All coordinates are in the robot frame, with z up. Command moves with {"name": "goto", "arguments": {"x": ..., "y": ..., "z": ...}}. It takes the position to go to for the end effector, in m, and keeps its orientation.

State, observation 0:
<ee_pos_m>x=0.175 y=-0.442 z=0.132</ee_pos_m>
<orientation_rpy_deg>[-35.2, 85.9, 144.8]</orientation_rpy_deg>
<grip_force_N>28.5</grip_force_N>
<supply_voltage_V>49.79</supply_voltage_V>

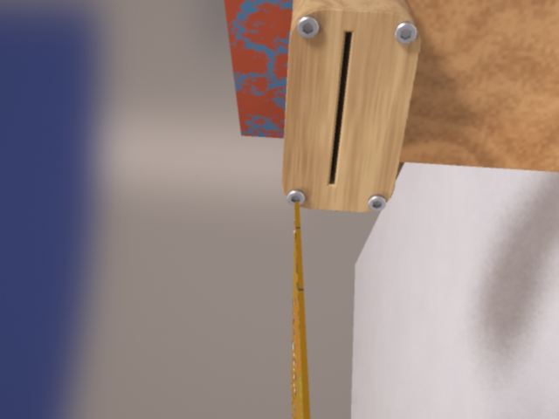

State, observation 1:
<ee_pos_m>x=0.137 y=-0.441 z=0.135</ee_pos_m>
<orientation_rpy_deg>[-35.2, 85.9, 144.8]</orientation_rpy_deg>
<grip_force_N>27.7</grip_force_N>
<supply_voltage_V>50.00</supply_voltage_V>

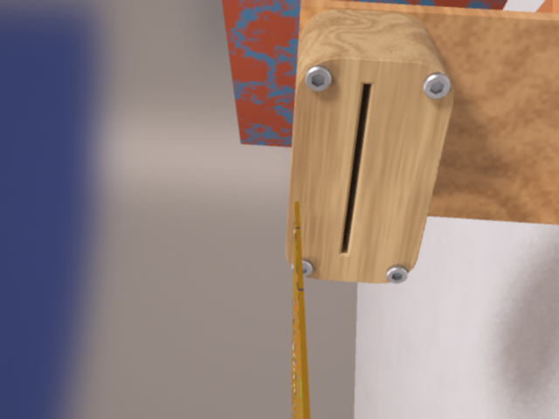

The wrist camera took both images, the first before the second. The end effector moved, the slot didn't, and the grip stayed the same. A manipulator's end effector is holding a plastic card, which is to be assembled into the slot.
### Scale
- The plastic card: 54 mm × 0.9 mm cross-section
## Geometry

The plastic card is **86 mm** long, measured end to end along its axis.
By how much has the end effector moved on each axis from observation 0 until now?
x=-0.038 y=0.001 z=0.003
